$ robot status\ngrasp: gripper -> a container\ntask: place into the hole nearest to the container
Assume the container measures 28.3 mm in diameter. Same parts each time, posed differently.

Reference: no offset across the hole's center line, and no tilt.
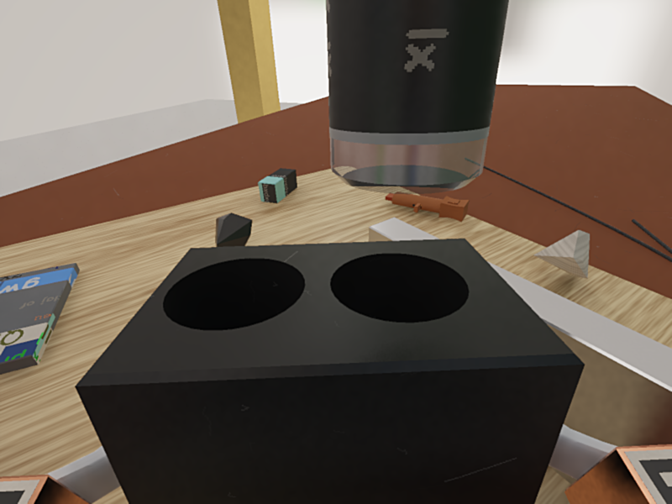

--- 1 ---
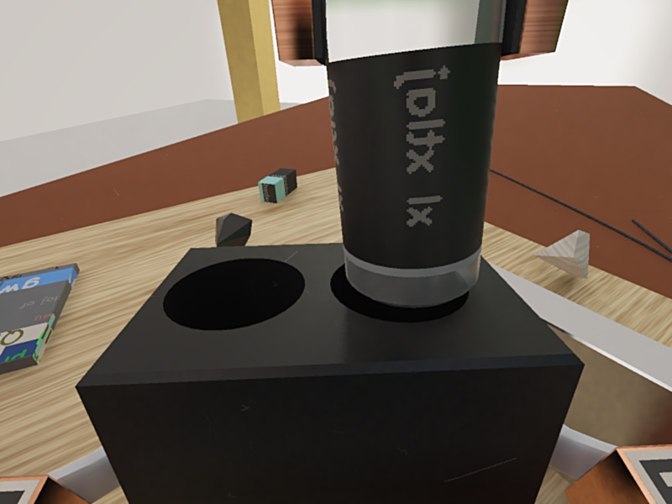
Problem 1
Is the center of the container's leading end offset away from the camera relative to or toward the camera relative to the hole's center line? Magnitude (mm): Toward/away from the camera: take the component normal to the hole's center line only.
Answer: 1.0 mm away
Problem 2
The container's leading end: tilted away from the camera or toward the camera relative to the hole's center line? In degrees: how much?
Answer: 2° away
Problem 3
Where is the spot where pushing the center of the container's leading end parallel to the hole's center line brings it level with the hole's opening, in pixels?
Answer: [409, 280]
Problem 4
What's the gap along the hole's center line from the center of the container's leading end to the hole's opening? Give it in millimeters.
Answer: 1.4 mm

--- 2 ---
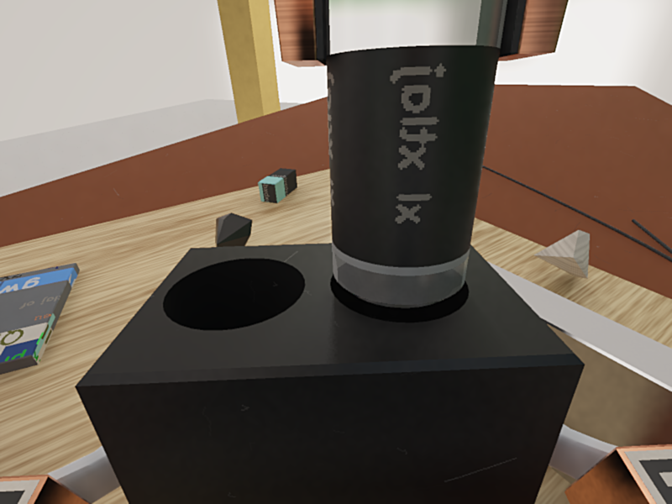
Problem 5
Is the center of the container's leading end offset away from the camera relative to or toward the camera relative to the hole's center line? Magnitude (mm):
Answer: 0.0 mm
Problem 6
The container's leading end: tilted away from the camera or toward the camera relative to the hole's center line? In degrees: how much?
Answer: 0°
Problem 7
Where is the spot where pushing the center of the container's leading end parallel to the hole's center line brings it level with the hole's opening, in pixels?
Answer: [396, 281]
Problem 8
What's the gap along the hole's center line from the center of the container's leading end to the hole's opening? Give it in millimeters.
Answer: 1.3 mm

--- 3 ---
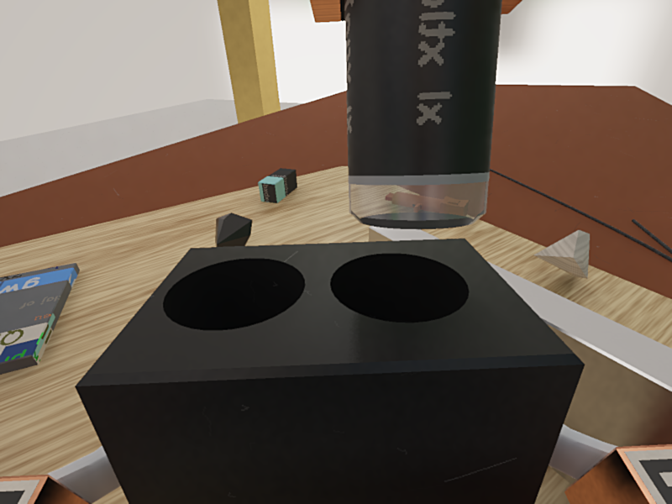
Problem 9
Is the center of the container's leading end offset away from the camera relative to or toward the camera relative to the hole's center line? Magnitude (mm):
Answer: 3.9 mm away
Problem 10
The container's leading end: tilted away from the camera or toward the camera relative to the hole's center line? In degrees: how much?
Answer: 11° toward
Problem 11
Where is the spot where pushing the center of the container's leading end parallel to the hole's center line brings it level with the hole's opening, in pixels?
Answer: [410, 274]
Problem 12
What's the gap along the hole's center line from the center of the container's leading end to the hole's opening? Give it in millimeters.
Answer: 13.5 mm

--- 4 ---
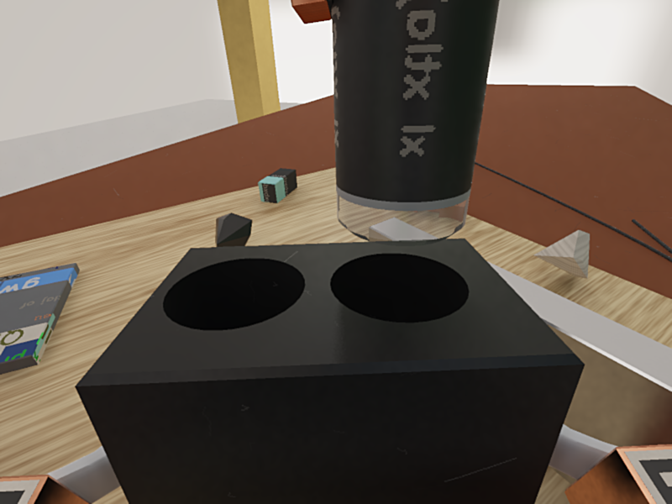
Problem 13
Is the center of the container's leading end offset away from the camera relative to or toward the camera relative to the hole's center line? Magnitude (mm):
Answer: 7.0 mm away
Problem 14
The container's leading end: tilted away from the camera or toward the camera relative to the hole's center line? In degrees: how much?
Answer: 2° away
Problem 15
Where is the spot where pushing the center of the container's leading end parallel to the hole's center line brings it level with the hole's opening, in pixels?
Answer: [396, 267]
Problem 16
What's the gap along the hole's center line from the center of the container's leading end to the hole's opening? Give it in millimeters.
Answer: 11.4 mm

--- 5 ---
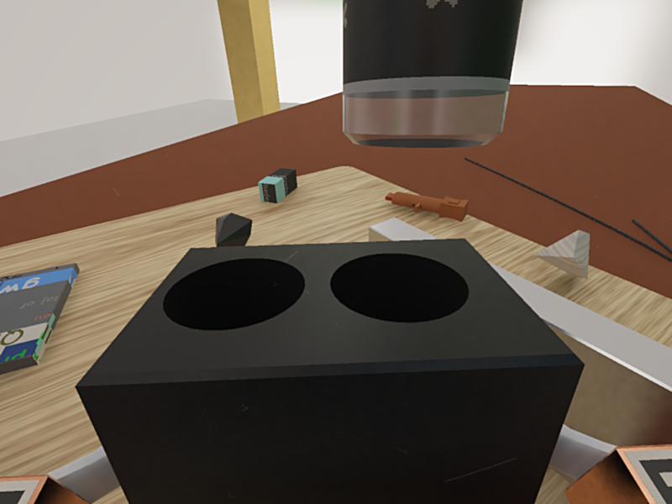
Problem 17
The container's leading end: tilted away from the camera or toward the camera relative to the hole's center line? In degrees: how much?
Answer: 4° toward
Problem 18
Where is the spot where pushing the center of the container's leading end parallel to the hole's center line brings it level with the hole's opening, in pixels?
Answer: [408, 281]
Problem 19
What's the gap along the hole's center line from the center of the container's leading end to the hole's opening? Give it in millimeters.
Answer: 30.1 mm

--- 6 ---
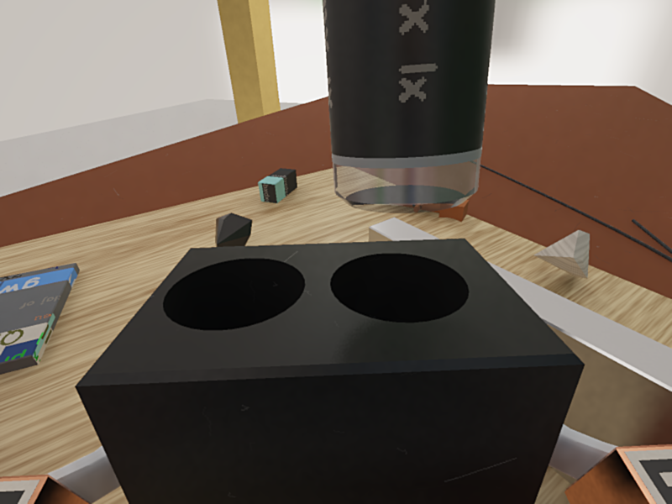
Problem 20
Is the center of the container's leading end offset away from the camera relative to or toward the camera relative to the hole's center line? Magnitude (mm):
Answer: 2.1 mm away
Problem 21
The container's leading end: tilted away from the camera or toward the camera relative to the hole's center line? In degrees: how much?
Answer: 3° toward
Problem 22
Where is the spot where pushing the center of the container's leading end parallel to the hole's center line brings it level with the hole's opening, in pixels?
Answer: [398, 277]
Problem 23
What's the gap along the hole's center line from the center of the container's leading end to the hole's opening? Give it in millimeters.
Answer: 19.0 mm

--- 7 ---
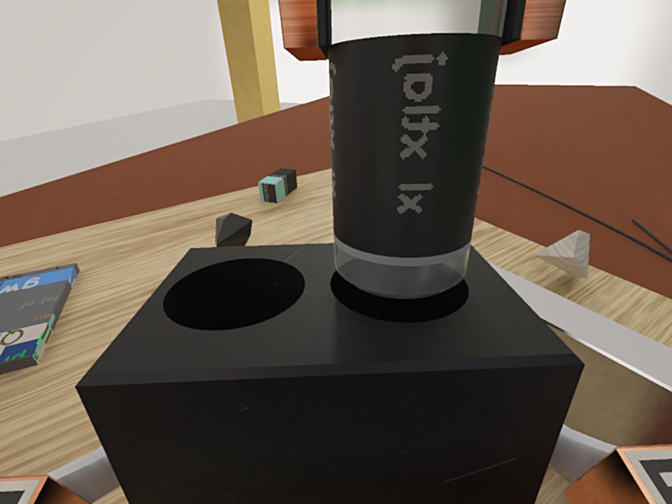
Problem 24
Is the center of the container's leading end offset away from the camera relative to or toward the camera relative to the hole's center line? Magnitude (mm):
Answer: 0.9 mm away
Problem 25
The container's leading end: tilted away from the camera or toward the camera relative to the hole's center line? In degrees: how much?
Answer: 0°
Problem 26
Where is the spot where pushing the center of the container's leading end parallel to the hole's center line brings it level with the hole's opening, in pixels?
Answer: [397, 279]
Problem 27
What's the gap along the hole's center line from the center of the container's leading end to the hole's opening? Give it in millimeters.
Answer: 2.8 mm
